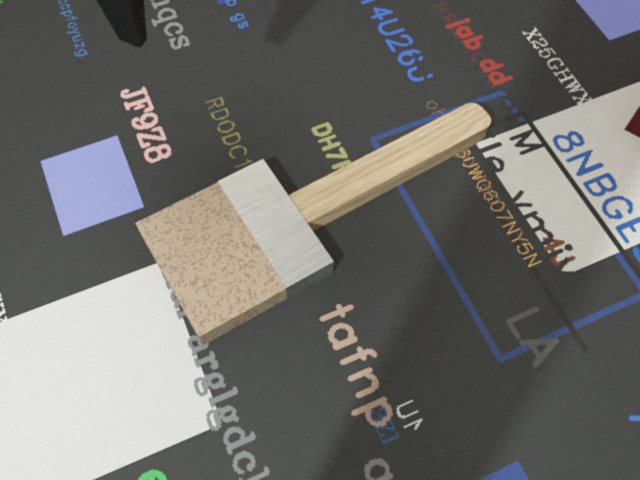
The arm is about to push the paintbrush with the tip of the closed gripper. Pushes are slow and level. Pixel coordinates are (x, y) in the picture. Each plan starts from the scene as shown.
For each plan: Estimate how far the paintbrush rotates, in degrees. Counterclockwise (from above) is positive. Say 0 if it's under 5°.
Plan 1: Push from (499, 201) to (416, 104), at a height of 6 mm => 18
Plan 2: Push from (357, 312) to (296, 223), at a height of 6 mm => 0
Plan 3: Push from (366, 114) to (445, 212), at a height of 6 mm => -27
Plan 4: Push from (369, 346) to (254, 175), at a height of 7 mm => -25
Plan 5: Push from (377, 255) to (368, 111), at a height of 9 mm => 25
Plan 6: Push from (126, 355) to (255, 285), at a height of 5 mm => 10
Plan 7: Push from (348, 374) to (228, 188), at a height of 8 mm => -33
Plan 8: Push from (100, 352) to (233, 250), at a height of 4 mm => 0
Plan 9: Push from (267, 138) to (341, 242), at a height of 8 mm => -28
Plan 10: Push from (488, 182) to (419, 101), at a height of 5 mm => 19
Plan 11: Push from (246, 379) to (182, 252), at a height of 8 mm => -22
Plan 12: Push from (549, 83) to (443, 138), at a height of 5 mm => 0
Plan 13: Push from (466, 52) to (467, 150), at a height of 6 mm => -11
